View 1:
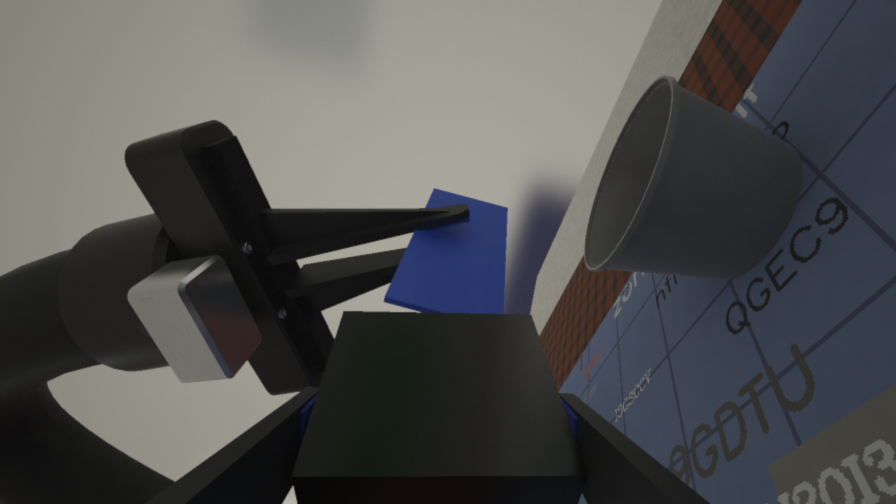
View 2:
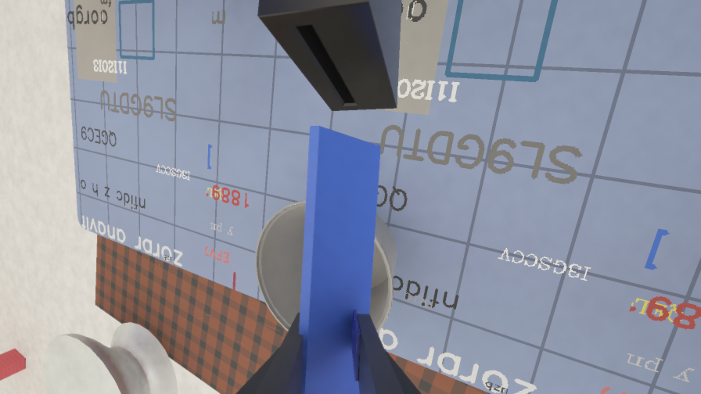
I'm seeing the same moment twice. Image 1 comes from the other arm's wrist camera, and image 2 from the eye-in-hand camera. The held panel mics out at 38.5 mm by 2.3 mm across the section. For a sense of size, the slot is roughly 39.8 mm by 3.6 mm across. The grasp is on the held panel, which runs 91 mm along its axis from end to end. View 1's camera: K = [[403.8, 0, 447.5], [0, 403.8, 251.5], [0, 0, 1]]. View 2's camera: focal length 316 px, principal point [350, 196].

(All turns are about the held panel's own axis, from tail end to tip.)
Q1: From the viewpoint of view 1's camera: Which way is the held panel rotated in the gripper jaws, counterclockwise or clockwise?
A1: Clockwise

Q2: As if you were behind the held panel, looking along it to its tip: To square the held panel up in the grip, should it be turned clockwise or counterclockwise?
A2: Clockwise

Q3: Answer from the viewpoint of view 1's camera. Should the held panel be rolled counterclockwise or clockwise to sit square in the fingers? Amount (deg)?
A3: Counterclockwise, 26.8°

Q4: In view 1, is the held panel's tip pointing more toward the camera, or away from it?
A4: Toward
